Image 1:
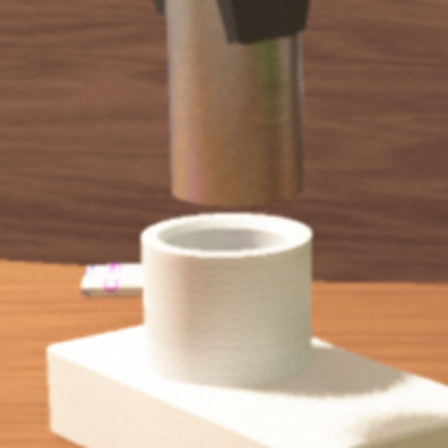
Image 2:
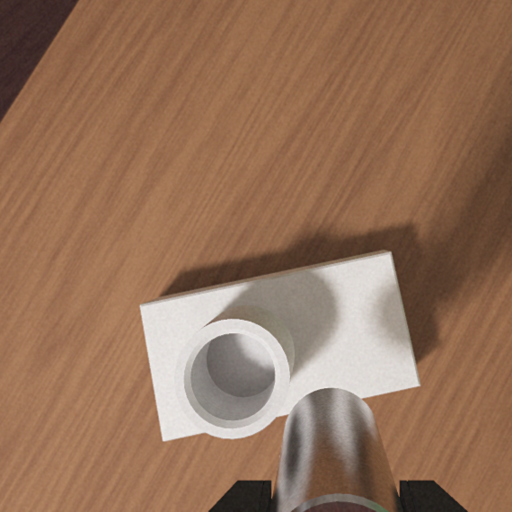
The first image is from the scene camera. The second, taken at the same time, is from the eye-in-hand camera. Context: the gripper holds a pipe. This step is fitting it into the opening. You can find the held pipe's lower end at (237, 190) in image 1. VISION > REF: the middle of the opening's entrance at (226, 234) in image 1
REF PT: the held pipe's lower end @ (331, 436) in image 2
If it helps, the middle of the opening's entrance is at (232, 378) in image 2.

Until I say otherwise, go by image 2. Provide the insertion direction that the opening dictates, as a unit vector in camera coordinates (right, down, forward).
[0.00, 0.09, 1.00]
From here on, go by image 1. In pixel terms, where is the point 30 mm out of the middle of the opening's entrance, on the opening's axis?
(223, 115)
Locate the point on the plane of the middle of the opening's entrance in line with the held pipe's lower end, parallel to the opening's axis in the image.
(239, 273)
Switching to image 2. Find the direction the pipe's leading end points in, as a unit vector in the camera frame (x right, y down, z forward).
[0.00, 0.09, 1.00]
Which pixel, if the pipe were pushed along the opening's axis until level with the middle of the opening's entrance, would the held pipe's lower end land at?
(329, 413)
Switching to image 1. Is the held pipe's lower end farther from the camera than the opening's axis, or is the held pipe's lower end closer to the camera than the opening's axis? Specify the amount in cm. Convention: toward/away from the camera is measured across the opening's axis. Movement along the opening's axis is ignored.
3.7 cm closer
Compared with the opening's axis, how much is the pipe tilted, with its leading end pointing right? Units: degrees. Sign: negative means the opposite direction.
0
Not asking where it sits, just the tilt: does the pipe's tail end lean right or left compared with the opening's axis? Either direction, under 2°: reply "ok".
ok
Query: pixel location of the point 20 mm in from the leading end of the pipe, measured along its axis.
(236, 104)
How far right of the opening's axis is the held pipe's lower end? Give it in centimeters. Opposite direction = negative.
0.3
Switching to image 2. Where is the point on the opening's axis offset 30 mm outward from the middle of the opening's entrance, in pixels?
(213, 409)
